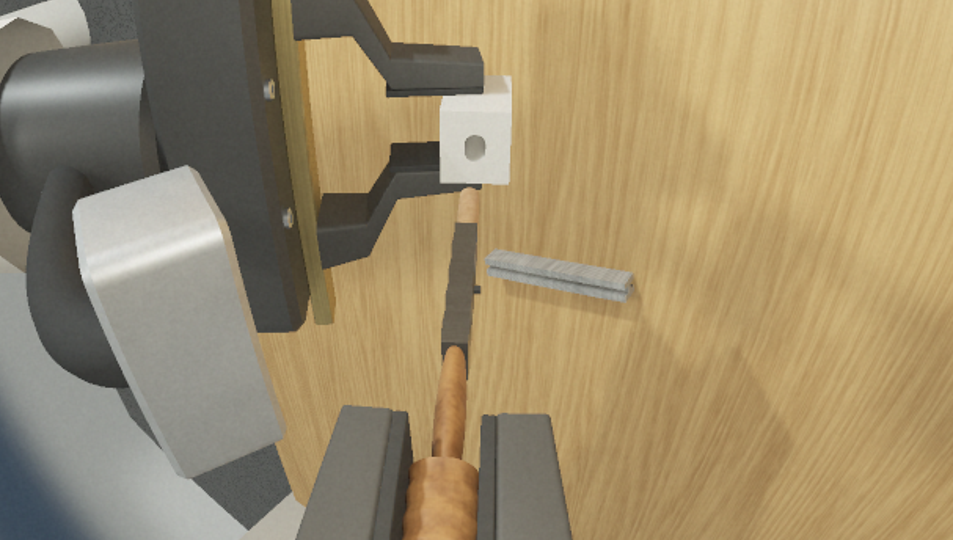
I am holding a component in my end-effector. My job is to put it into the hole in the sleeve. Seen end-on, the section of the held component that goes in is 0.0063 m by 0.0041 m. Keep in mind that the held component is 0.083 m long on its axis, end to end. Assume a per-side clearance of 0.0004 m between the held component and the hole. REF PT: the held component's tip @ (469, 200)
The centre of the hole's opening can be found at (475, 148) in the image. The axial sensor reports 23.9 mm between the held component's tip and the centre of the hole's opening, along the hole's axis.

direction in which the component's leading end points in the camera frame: [0.00, -0.50, 0.87]
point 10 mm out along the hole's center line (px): (473, 168)
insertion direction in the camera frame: [0.00, -0.50, 0.87]
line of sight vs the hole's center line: 26 degrees
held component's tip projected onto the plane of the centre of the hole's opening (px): (475, 148)

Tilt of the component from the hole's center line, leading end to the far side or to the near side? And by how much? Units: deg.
0 degrees

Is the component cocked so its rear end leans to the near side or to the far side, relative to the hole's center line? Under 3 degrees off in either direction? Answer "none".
none

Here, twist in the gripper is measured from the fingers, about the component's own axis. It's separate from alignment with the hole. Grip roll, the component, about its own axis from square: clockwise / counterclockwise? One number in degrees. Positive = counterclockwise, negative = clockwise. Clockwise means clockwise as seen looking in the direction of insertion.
0

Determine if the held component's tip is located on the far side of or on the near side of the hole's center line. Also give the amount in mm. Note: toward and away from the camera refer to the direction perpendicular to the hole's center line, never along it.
0 mm

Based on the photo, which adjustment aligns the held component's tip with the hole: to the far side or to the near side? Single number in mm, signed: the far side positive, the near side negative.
0

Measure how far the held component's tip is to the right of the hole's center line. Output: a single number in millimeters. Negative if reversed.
0
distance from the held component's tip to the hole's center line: 0 mm
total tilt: 0 degrees
